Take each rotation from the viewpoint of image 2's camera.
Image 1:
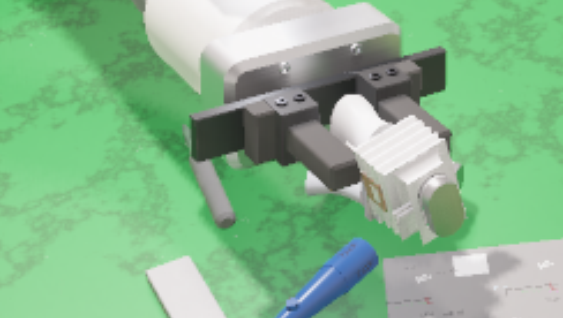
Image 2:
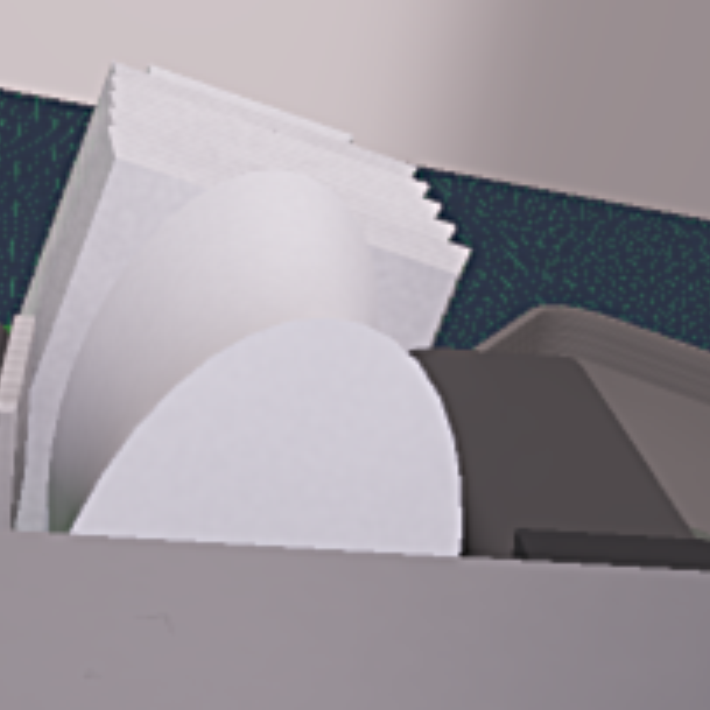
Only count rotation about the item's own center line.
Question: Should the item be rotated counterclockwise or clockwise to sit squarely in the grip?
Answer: counterclockwise
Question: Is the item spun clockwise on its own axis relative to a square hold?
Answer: yes
